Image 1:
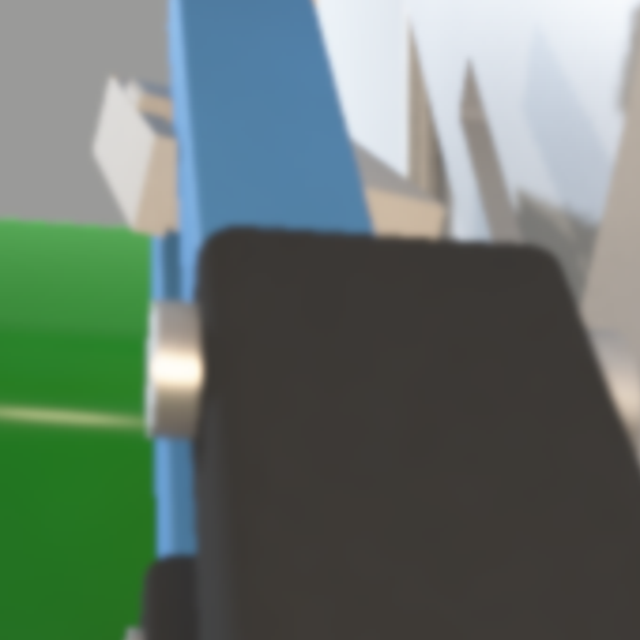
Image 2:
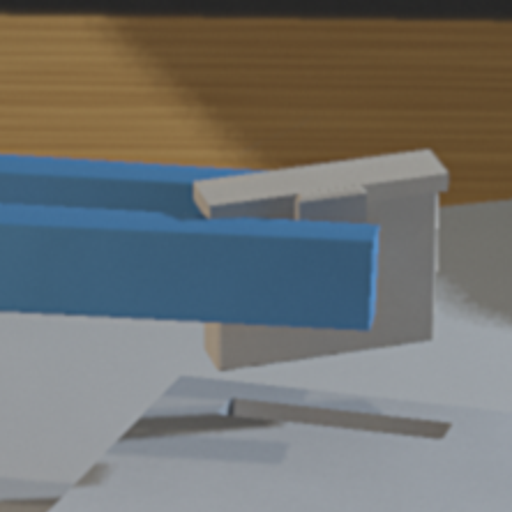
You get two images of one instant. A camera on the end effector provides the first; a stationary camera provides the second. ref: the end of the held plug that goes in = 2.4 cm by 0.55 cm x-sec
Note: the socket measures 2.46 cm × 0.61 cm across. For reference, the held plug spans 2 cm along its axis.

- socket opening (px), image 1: (493, 193)
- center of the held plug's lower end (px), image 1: (387, 206)
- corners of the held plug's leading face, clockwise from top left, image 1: (353, 136), (448, 206), (430, 293), (338, 206)
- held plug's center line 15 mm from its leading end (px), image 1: (183, 158)
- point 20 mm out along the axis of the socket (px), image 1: (215, 175)
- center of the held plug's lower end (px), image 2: (319, 345)
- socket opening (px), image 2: (334, 418)
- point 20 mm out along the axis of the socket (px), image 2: (343, 236)
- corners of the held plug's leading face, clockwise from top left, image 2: (203, 349), (419, 318), (436, 341), (217, 373)
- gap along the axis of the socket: 8 mm
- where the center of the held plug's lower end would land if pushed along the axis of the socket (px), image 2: (316, 416)
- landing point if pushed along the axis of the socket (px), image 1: (498, 214)
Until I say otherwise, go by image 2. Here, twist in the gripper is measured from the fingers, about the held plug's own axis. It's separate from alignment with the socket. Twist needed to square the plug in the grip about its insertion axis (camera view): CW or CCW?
CW
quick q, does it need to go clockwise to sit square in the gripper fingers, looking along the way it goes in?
yes
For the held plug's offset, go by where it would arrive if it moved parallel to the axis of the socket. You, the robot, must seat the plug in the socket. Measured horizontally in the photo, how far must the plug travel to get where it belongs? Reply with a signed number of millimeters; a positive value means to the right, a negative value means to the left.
+2 mm
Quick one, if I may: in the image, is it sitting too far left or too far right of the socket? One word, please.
left
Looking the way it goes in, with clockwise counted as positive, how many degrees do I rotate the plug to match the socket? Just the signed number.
+31
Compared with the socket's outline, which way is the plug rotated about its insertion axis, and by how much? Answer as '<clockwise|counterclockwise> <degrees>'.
counterclockwise 31
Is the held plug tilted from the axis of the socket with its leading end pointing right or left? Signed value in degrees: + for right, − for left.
+2
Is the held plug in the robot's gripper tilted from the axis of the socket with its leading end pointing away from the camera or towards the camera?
away
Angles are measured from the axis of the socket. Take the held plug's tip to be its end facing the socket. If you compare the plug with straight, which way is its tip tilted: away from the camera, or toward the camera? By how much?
Away from the camera, 11 degrees
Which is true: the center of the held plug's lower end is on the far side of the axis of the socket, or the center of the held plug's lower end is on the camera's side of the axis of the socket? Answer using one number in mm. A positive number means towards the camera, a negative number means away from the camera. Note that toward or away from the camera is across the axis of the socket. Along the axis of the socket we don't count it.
0
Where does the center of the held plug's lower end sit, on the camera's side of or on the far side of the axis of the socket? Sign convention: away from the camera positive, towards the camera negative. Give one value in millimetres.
0
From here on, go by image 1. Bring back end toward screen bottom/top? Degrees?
Toward screen bottom, 9°
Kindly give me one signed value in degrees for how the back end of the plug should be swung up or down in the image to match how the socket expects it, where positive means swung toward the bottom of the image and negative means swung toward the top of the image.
+9°
